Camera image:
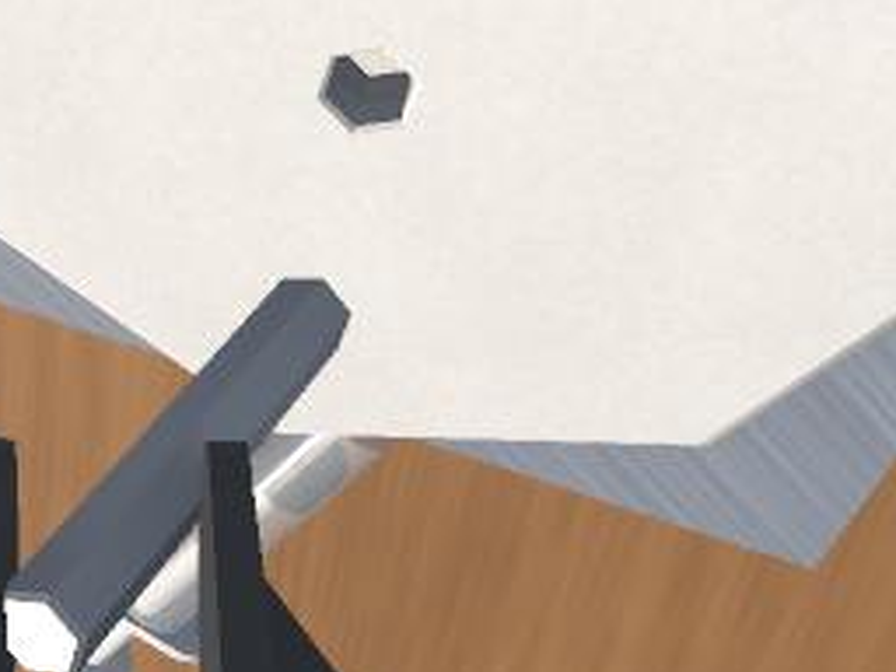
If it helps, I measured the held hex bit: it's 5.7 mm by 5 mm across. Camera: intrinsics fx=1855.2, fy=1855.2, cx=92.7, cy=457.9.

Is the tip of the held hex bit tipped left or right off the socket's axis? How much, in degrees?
right, 15°
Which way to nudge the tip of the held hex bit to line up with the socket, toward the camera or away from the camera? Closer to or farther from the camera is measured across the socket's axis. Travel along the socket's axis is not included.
toward
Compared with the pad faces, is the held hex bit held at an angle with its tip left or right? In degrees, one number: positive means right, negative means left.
27
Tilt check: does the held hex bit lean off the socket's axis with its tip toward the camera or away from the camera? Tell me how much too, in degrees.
away, 6°
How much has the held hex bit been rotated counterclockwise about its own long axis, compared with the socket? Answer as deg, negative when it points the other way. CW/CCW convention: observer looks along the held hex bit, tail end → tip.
1
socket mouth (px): [368, 91]
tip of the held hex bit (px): [312, 311]
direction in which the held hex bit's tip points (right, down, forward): [0.47, -0.51, 0.72]
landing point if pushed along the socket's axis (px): [349, 173]
